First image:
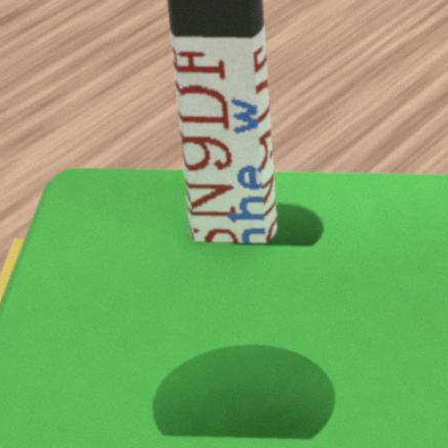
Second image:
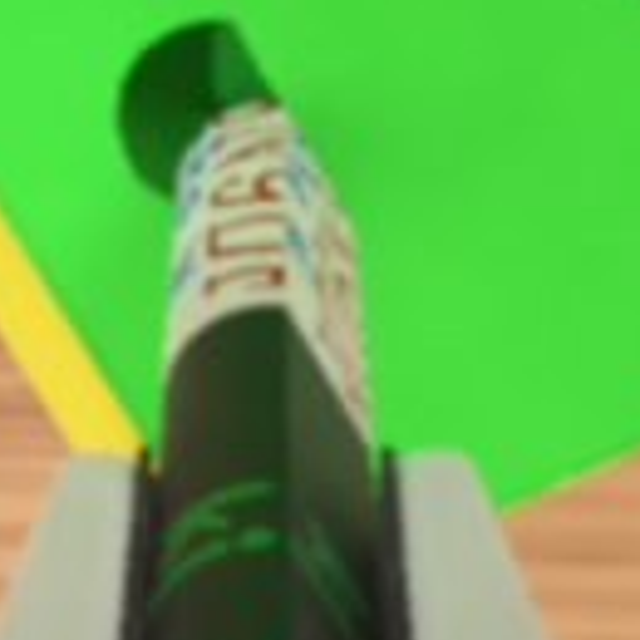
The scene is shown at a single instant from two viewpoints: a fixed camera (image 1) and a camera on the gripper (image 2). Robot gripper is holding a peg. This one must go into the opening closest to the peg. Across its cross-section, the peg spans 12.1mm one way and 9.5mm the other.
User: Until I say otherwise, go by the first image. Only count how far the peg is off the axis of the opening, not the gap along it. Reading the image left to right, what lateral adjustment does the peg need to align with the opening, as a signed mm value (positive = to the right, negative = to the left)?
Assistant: +6 mm
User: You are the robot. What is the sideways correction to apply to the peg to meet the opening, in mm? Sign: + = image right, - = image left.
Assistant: +6 mm
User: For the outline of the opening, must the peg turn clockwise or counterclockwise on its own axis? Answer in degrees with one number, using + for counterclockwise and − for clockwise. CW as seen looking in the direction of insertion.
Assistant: 0
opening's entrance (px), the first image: (276, 228)
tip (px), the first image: (233, 229)
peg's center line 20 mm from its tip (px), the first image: (223, 105)
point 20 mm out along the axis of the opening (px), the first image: (268, 103)
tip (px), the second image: (271, 190)
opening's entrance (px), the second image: (217, 119)
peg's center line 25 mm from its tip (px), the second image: (272, 351)
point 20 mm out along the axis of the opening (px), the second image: (211, 238)
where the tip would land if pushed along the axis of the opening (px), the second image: (271, 189)
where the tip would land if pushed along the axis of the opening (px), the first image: (233, 230)
